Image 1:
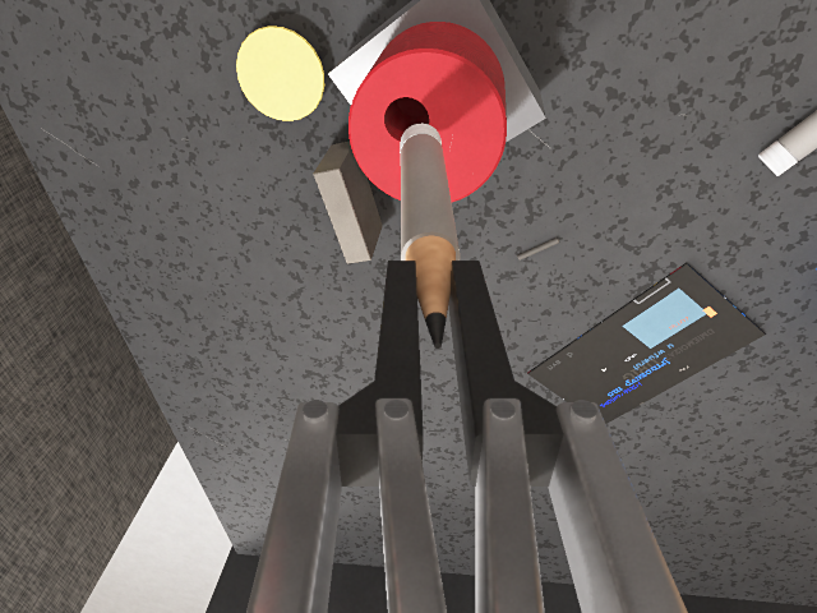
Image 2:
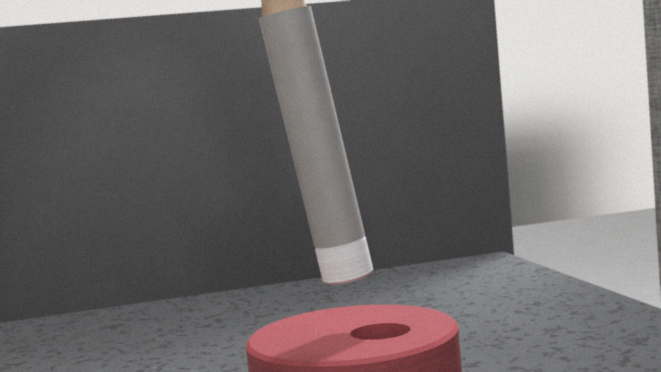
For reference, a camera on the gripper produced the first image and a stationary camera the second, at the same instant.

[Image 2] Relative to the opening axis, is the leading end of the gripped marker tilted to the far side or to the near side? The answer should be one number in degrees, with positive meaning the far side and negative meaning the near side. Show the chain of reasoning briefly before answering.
If it were straight, the gripped marker would be seen about 78° from end-on
It's seen about 77° from end-on
Its tail end leans 78 - 77 = 1° to the near side, so its leading end points to the far side
=> 1
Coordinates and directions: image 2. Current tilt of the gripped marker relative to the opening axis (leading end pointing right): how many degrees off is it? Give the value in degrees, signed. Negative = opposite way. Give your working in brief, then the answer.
Leading end at (348, 277)
50 mm back along its center line: (314, 135)
If it were straight, that would be at (334, 131)
The difference has a component of 20.4 px left
At about 2.97 px/mm, that's 20.4 / 2.97 = 6.9 mm
Its tail end leans asin(6.9 / 50) = 8° that way, so its leading end points right
=> 8
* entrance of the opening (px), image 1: (406, 120)
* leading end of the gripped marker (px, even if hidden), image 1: (420, 143)
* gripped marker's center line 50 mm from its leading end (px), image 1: (425, 194)
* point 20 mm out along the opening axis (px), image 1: (400, 136)
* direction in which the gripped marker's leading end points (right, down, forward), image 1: [0.00, -0.61, 0.80]
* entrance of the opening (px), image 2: (380, 331)
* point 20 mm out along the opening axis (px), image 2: (374, 273)
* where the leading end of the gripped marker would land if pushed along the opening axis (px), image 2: (353, 332)
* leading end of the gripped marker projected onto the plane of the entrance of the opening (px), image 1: (425, 127)
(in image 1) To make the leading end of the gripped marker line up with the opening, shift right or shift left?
left
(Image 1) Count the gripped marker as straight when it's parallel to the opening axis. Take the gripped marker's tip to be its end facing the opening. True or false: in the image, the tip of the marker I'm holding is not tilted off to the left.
False
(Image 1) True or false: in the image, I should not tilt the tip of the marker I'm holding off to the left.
True
